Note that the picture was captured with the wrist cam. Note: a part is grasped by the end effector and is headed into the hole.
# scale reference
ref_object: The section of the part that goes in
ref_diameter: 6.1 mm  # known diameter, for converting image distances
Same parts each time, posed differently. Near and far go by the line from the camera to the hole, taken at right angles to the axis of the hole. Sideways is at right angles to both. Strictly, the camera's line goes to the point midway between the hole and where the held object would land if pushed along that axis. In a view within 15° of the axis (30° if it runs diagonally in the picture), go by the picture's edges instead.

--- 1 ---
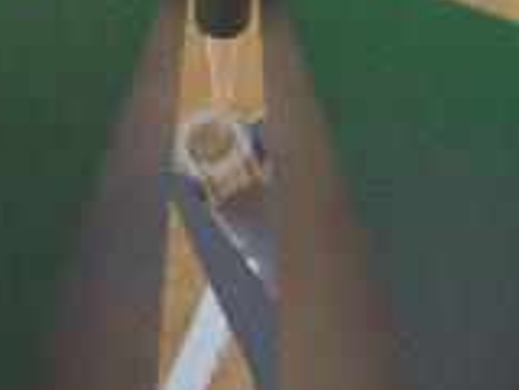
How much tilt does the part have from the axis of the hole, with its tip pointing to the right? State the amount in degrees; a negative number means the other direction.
-10
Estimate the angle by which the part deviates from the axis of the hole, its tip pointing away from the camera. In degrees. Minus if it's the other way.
11
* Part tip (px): [221, 132]
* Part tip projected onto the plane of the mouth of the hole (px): [224, 138]

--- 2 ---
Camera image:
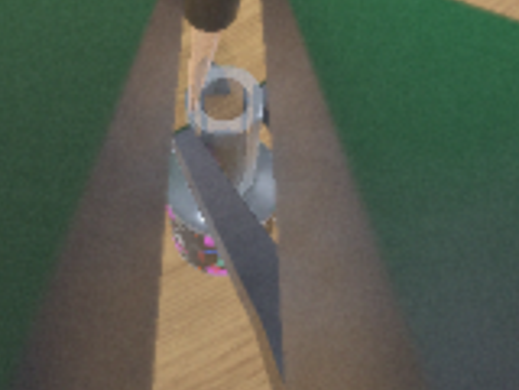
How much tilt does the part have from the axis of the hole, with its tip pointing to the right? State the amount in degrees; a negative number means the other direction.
-5
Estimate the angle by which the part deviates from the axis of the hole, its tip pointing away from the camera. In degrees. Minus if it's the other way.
4
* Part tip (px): [192, 110]
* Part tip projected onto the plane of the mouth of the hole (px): [192, 111]

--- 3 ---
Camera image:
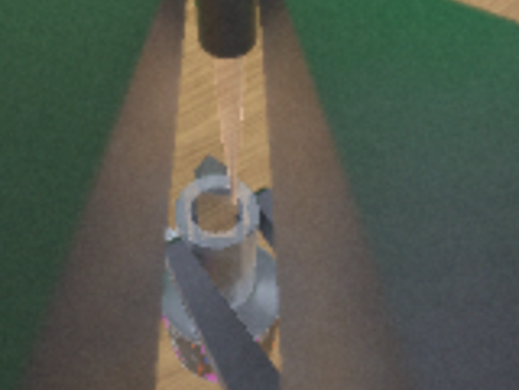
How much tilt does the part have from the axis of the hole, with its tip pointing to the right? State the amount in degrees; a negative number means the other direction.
1
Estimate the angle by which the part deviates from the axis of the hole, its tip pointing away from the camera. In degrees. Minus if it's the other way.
-7
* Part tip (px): [234, 202]
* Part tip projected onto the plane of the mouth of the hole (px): [234, 210]

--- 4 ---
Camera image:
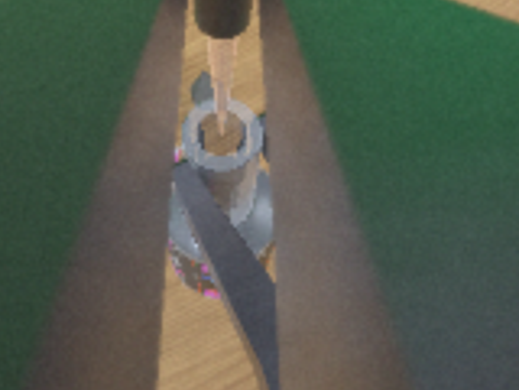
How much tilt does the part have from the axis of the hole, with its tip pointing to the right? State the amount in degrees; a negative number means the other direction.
0
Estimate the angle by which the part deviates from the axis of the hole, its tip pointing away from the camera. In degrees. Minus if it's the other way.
0
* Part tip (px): [221, 132]
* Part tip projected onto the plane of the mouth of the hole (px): [221, 132]
